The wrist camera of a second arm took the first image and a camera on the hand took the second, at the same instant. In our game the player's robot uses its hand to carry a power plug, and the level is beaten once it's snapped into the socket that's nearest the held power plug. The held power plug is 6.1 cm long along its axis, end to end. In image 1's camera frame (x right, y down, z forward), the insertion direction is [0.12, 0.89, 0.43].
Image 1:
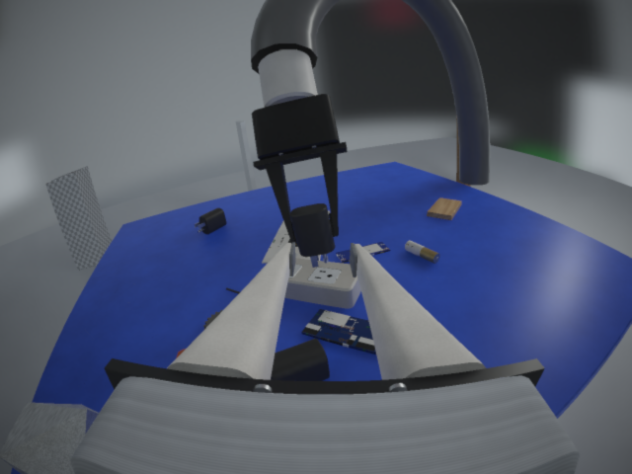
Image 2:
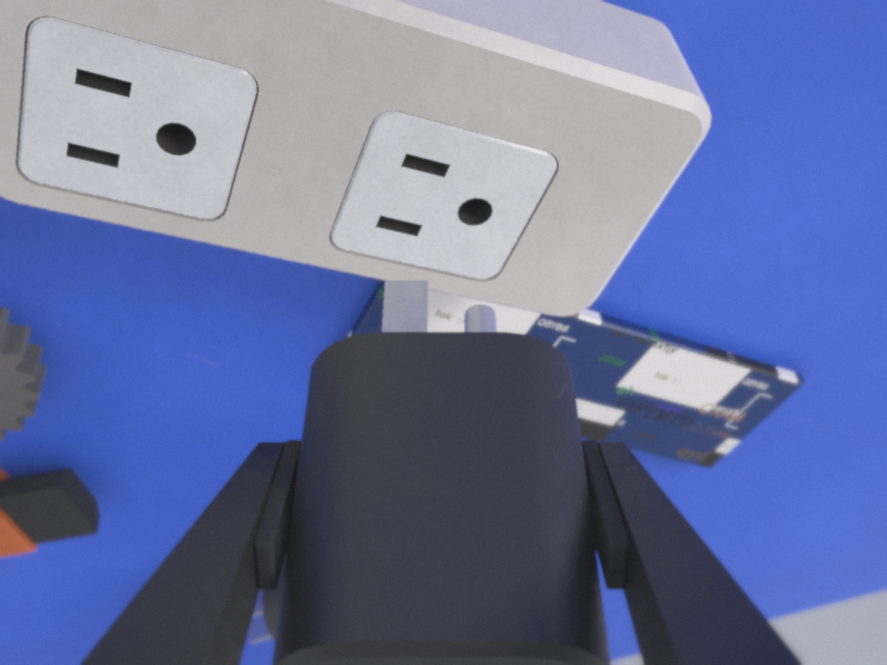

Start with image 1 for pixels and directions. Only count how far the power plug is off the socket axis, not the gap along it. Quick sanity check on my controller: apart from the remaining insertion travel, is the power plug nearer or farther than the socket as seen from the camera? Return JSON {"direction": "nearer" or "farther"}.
{"direction": "nearer"}
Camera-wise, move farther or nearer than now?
Farther
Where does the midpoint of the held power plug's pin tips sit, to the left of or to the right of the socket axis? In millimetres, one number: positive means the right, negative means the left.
-2.4
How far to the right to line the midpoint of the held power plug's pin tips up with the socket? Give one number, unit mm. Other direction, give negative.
2.4
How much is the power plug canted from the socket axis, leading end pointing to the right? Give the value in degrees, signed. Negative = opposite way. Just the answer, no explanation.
5.3
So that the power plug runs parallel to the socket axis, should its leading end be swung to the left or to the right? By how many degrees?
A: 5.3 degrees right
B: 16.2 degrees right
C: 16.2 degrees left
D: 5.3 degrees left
D
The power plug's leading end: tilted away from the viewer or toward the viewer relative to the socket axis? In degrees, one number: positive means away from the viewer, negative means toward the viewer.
-1.8
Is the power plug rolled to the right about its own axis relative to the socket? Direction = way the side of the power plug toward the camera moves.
yes
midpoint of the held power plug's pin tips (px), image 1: (320, 263)
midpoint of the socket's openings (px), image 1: (324, 275)
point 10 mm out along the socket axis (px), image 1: (323, 267)
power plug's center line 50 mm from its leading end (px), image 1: (310, 219)
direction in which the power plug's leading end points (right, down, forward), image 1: [0.21, 0.89, 0.40]
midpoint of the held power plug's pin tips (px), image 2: (441, 313)
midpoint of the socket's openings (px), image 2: (441, 203)
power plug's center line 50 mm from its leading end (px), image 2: (441, 614)
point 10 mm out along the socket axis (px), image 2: (447, 244)
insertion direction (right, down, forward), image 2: [-0.10, -0.73, 0.68]
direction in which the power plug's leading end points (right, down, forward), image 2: [0.00, -0.71, 0.70]
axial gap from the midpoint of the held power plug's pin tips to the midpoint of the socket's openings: 19.1 mm
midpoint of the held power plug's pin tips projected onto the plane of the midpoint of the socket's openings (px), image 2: (430, 232)
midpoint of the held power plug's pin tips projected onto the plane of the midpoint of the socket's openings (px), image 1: (322, 278)
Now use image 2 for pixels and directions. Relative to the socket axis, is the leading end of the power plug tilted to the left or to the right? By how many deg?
right, 5.3 degrees
